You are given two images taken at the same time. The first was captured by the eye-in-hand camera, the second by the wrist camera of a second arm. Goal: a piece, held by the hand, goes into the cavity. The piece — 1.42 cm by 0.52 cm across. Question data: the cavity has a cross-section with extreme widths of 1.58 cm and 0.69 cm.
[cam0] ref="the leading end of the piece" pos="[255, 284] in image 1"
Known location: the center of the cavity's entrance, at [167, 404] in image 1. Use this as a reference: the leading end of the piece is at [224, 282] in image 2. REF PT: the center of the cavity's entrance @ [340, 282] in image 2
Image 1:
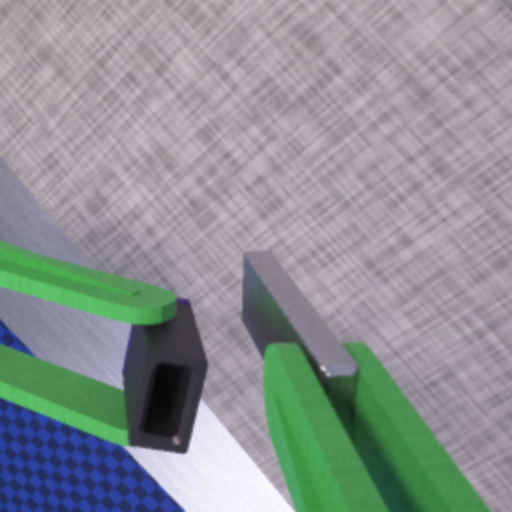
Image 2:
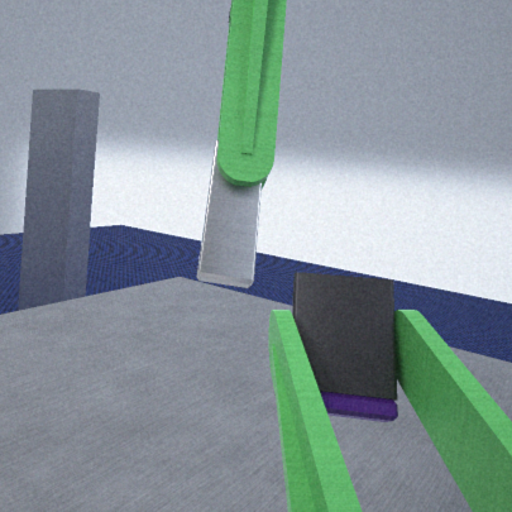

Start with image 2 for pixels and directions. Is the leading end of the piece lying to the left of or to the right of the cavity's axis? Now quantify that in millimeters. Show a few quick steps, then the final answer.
Tip at [224, 282], cavity at [340, 282]
Gap along the axis ≈ 0.4 mm
Pushed straight in, it lands at [224, 284]
Its miss has a component of 116.0 px left
Scale that way ≈ 4.25 px/mm
Offset = 116.0 / 4.25 = 27.3 mm
Final answer: left, 27.3 mm
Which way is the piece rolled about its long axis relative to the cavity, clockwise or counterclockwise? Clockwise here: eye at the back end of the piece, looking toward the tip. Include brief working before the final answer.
Across its tip, its midline runs from [199, 278] to [249, 286]
Matched to the cavity, that would run from [199, 280] to [249, 284]
So it's rolled about 11° counterclockwise
Final answer: counterclockwise
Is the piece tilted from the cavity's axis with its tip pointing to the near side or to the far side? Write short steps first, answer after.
Tip at [224, 282]
20 mm back along its center line: [232, 211]
If it were straight, that would be at [231, 208]
The difference has a component of 2.0 px to the far side
At about 1.39 px/mm, that's 2.0 / 1.39 = 1.4 mm
Its back end leans asin(1.4 / 20) = 4° that way, so its tip points to the near side
Final answer: near side
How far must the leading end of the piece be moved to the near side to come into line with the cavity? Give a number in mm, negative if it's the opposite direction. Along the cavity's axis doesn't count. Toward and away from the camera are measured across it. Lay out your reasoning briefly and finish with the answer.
Image 2: tip at [224, 282], cavity at [340, 282]
Image 1: tip at [255, 284], cavity at [167, 404]
Let g be the gap along the axis, d the offset away from image 2's camera, and s the offset to the right in image 2
s ≈ -27.3 mm
In image 2 it looks -1.7 mm out along the axis: 0.97 g - 0.25 d - 0.03 s = -1.7
In image 1 it looks 19.6 mm across the axis (right is positive): 0.94 d - 0.33 s = 19.6
Solving: g = 0.3 mm, d = 11.3 mm
Final answer: 11.3
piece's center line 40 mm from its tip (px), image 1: [337, 412]
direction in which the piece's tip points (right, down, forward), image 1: [-0.05, -0.28, 0.96]
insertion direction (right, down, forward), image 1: [0.02, -0.27, 0.96]
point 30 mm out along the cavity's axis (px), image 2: [341, 163]
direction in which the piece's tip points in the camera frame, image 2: [-0.13, 0.87, -0.48]
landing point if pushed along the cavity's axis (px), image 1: [254, 283]
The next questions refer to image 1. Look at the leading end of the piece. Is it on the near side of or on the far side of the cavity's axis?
near side
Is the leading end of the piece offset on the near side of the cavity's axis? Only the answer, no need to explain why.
yes
